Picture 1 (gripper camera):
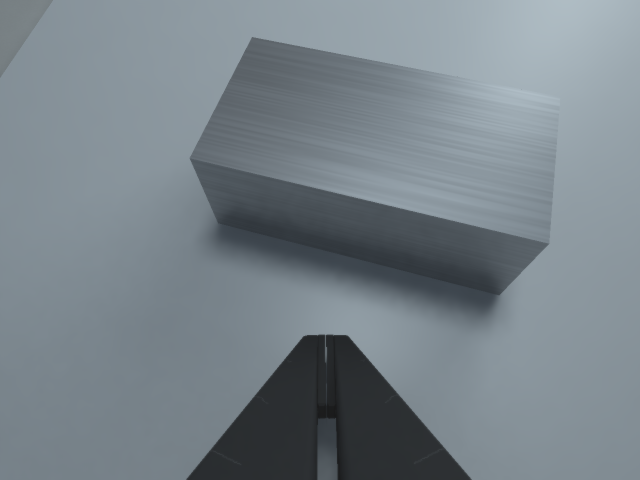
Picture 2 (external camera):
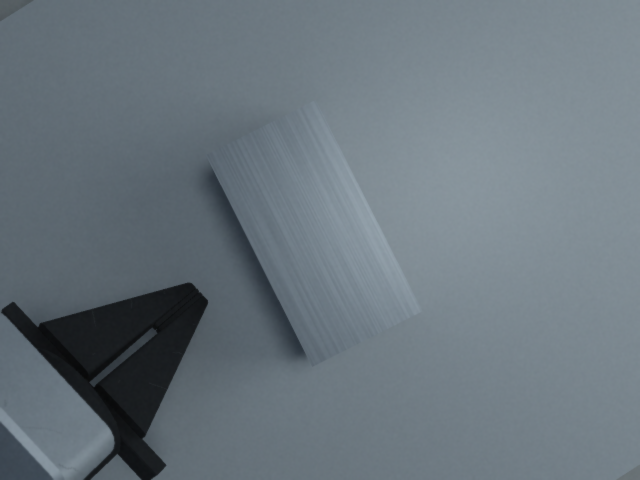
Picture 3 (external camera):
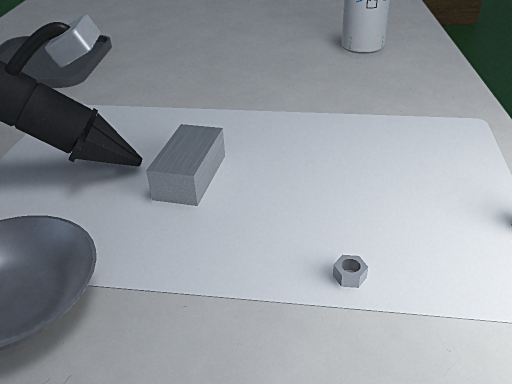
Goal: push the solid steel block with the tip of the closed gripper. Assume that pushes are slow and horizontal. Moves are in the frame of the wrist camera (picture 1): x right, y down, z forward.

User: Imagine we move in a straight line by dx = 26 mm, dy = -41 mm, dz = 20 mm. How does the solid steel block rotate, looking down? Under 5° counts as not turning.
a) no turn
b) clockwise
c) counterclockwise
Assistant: c
